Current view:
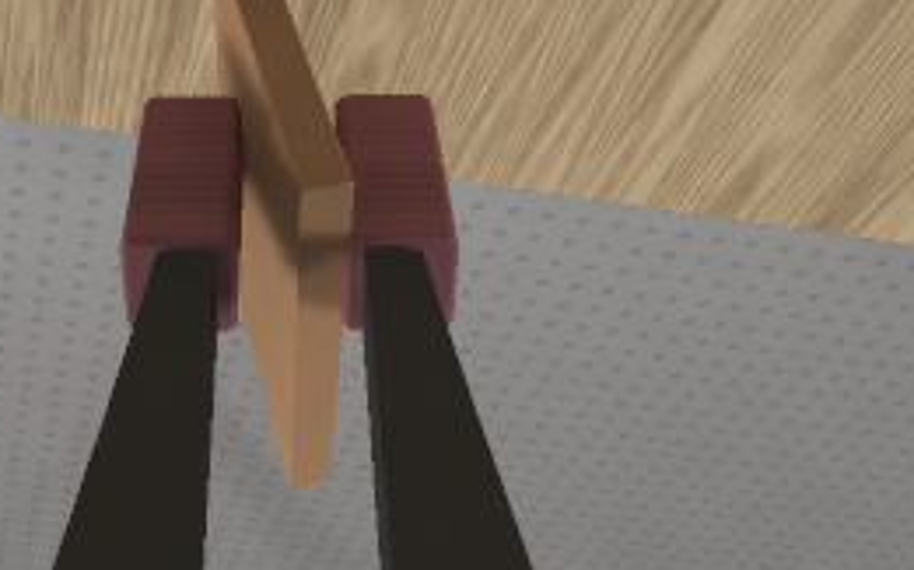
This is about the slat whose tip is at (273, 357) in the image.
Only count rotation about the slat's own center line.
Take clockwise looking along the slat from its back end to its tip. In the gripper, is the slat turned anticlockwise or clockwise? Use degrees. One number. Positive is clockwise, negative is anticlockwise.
-14
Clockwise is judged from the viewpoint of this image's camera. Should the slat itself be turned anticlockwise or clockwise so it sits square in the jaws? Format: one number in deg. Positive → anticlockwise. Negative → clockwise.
-14
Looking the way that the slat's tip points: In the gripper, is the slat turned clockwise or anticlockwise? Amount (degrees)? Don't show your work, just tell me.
Anticlockwise, 14°
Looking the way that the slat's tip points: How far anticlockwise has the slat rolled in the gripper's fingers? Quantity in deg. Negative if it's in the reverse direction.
14
